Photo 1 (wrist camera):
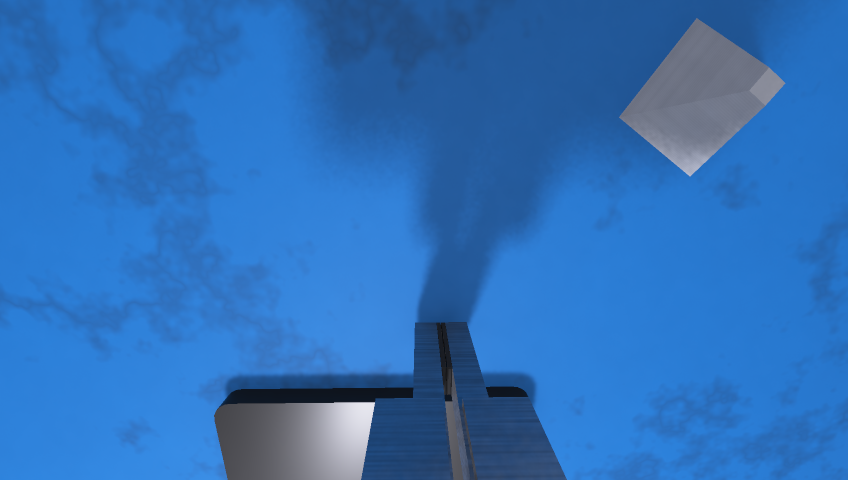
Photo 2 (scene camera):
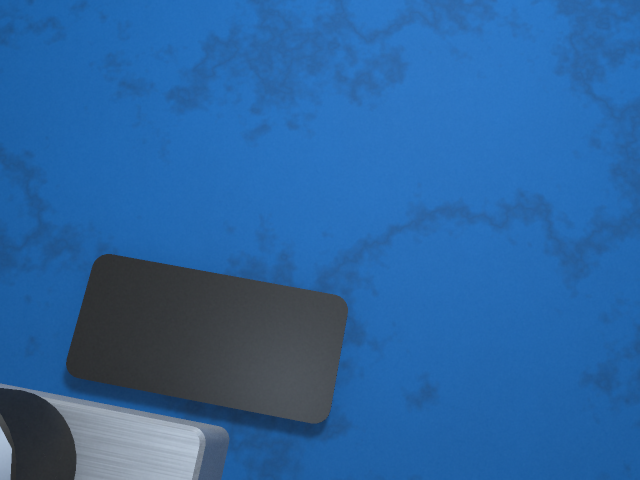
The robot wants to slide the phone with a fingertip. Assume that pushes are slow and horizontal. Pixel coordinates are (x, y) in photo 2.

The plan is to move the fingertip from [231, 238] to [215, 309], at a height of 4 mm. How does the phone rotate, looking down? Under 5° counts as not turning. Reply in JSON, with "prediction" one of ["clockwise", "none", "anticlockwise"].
{"prediction": "none"}
